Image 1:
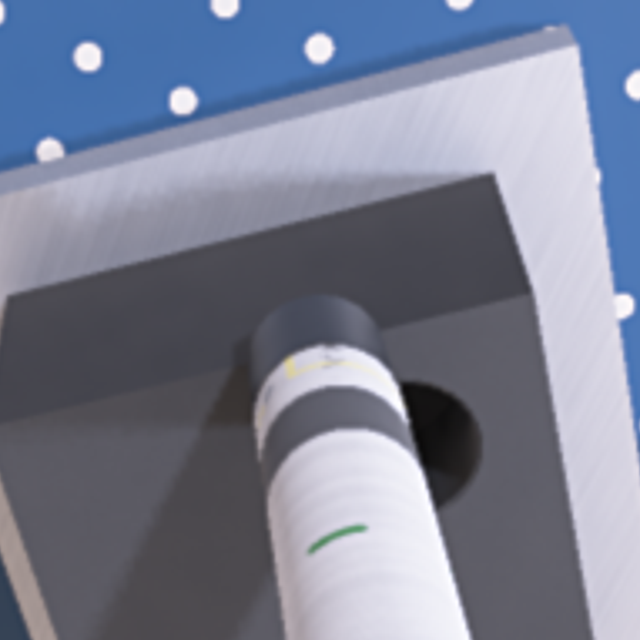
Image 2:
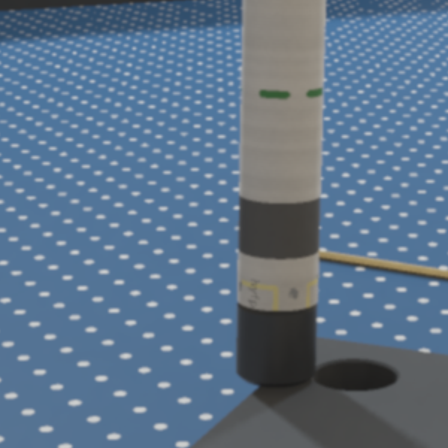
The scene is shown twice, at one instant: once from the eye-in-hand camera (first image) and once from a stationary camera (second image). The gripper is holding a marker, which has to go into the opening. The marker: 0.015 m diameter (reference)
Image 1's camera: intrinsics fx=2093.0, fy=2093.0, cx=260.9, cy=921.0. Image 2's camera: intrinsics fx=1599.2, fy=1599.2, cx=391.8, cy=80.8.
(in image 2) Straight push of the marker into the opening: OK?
Not yet. Swing the marker's rear end 2.3° to the near side, pivoting on its leading end. Shift the marker 15 mm right and 2 mm to the far side. Then slide it straight in.
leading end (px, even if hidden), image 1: [316, 359]
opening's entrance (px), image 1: [406, 452]
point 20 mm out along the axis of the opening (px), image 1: [421, 538]
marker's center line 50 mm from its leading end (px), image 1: [364, 581]
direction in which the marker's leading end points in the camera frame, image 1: [-0.06, -0.60, 0.79]
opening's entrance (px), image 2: [355, 374]
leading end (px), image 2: [275, 376]
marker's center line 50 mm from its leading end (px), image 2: [281, 111]
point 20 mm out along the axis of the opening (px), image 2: [357, 272]
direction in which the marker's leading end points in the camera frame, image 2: [-0.03, 0.99, 0.14]
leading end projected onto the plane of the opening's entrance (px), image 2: [275, 378]
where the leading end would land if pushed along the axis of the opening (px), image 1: [315, 358]
